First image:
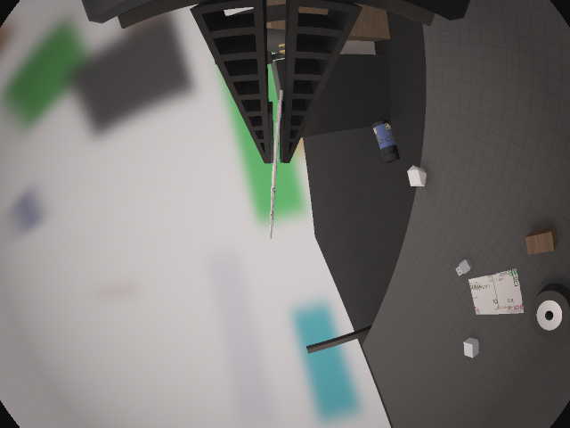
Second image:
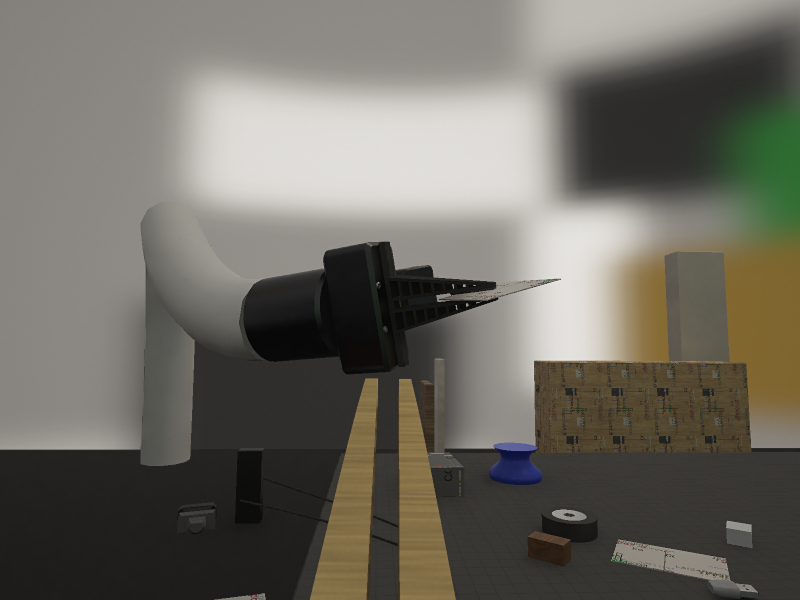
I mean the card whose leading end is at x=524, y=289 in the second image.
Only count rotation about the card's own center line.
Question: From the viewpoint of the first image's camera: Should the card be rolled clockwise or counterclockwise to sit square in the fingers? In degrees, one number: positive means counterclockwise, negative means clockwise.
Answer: 5

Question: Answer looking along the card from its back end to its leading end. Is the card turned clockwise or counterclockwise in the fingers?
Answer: clockwise
